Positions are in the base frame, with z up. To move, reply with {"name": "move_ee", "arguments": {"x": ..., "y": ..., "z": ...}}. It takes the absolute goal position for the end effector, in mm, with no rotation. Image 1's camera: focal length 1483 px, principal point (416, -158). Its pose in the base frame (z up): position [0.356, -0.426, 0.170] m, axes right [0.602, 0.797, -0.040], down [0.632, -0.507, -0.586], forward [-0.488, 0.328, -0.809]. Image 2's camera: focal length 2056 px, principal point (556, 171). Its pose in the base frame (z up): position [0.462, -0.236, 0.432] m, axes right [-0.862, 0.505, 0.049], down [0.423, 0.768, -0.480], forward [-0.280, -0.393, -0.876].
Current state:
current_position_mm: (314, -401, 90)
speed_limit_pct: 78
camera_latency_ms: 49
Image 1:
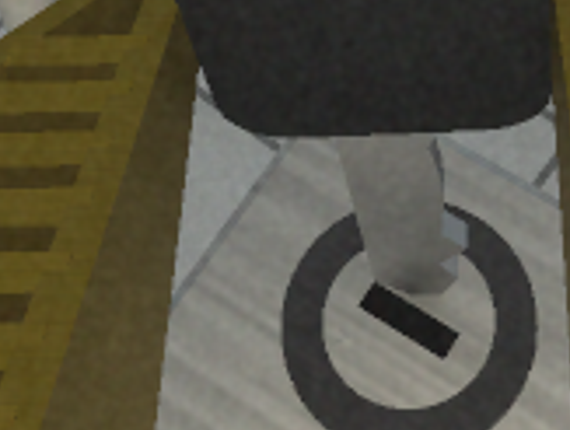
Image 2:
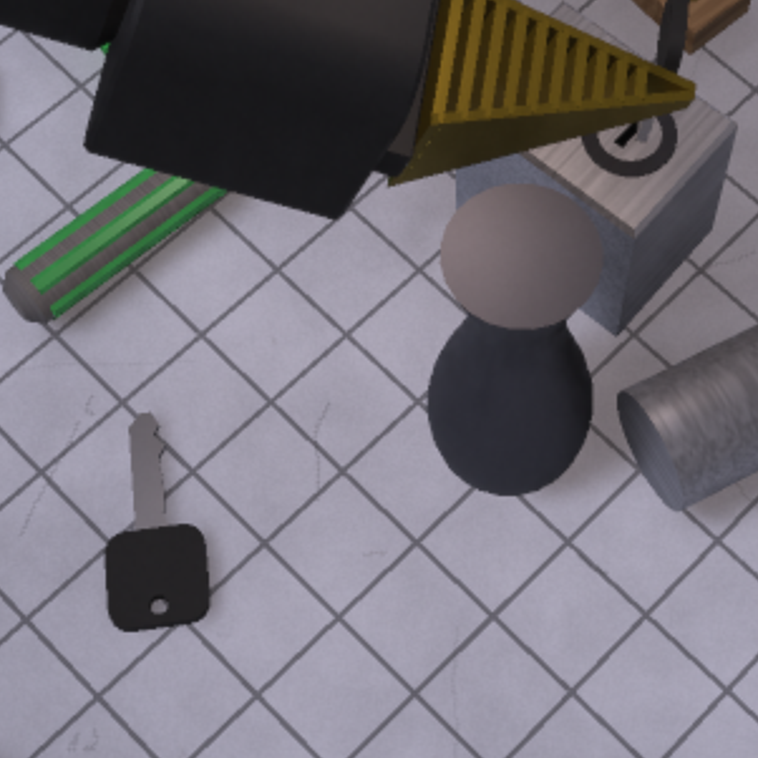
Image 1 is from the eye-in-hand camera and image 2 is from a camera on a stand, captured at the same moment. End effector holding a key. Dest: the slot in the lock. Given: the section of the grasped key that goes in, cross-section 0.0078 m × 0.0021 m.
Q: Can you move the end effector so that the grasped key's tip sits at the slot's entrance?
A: {"name": "move_ee", "arguments": {"x": 315, "y": -404, "z": 89}}
